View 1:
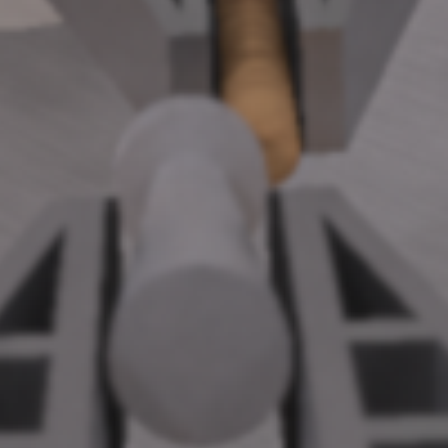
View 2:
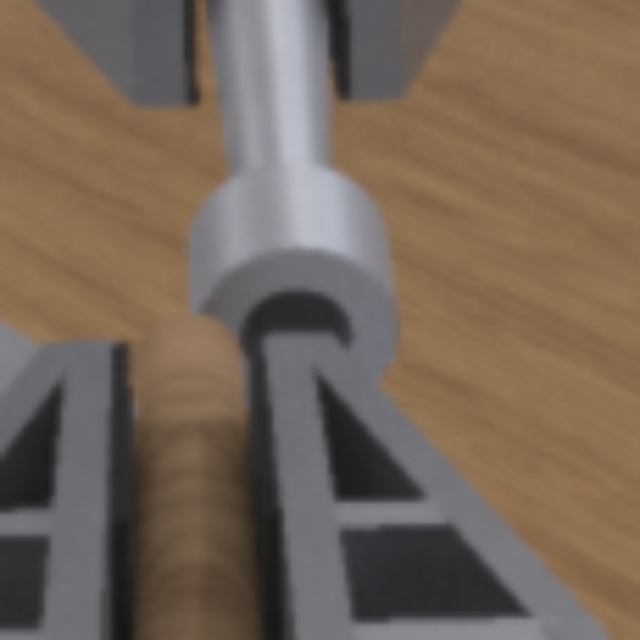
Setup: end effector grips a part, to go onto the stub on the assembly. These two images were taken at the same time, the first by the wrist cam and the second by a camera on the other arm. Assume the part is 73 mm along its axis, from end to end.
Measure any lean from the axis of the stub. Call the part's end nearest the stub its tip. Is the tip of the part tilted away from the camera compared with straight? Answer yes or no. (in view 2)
yes

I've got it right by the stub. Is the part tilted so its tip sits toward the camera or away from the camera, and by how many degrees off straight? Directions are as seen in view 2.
Tip away from the camera, 13°

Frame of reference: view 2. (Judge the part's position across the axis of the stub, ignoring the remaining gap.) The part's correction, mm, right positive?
-7 mm

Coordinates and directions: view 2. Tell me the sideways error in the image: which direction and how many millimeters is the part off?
Right, 7 mm
